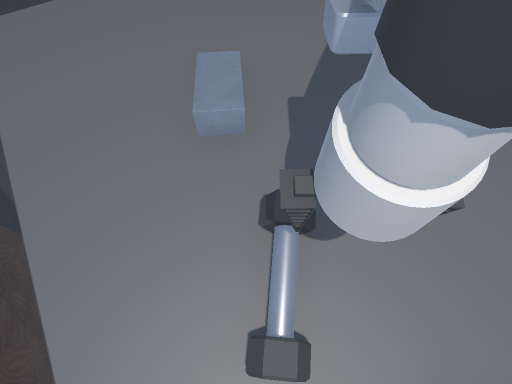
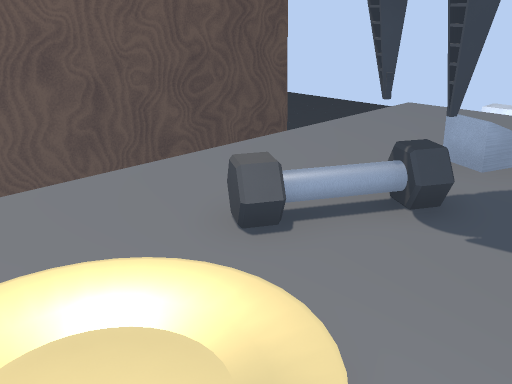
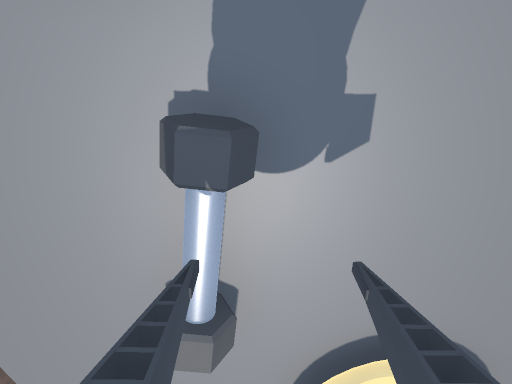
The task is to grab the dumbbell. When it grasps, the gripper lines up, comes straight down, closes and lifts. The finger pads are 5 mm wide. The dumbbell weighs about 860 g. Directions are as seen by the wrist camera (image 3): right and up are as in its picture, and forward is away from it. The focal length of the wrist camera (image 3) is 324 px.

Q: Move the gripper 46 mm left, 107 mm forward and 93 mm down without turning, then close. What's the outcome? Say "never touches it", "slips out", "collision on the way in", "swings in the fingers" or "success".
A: never touches it

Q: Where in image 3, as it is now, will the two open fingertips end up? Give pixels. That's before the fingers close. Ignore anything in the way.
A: (163, 354) and (250, 355)

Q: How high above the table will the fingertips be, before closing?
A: 20 mm

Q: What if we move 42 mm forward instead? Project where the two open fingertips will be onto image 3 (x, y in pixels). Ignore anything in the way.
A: (212, 247) and (329, 249)

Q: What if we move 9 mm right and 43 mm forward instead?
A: (227, 247) and (344, 248)

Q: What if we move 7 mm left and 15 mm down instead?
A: (182, 298) and (335, 300)

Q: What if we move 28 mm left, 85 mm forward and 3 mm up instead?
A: (180, 232) and (275, 233)

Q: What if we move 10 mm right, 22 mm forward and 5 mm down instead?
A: (227, 264) and (359, 265)

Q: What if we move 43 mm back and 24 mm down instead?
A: (174, 377) and (394, 379)

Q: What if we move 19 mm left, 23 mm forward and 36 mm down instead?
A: (169, 324) and (300, 326)
